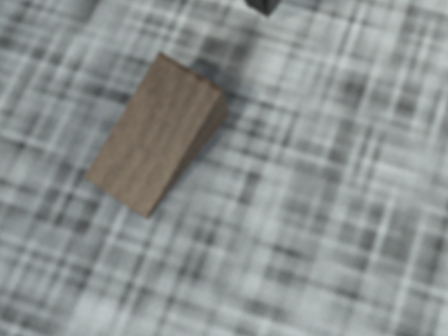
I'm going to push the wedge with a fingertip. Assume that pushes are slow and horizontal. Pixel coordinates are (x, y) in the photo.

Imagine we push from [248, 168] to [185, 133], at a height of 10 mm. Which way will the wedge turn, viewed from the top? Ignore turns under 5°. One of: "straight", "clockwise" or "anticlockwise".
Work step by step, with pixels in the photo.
In the photo, it goes mostly left.
The center of mass is at [166, 125].
The push's line passes through the center of mass.
Pushing left, through the center of mass, slides it with almost no turn.
Answer: straight
